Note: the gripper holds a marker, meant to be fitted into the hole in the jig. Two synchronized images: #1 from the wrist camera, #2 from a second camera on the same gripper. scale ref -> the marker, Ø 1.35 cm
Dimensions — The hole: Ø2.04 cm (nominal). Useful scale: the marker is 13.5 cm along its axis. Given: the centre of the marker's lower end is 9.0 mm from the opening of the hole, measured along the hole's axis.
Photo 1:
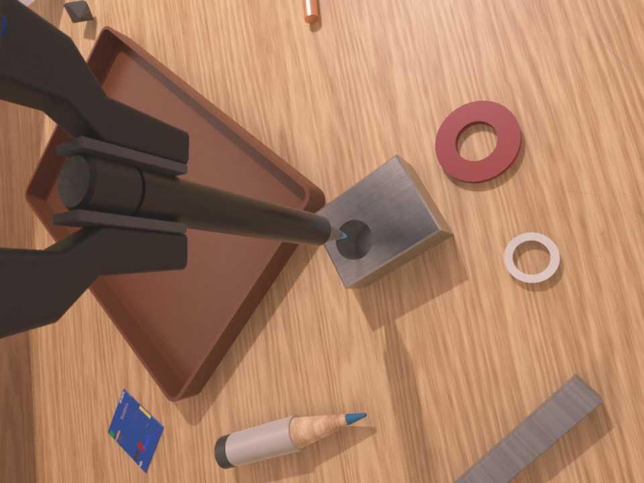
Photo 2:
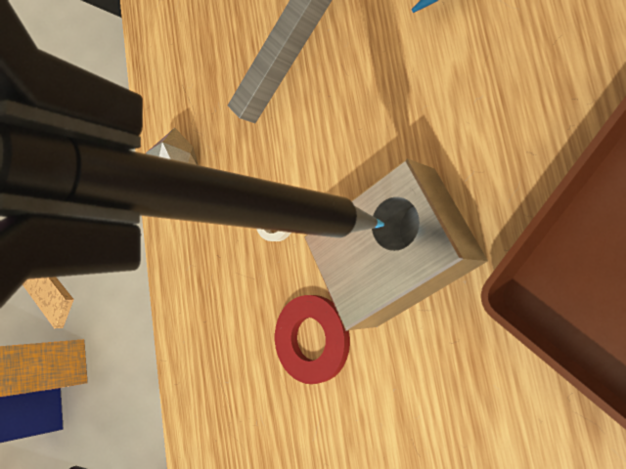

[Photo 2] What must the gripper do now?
It's lined up and straight, so push it straight in.
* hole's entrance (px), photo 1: (353, 239)
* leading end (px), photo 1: (345, 236)
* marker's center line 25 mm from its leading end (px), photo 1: (320, 231)
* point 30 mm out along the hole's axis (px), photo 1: (324, 234)
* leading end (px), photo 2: (382, 224)
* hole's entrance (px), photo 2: (394, 223)
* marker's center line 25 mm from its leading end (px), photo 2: (343, 217)
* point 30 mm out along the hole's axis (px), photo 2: (350, 216)
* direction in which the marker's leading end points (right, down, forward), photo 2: [0.60, 0.07, 0.80]
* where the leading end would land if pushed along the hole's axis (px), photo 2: (394, 226)
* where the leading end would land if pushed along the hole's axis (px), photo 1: (353, 237)
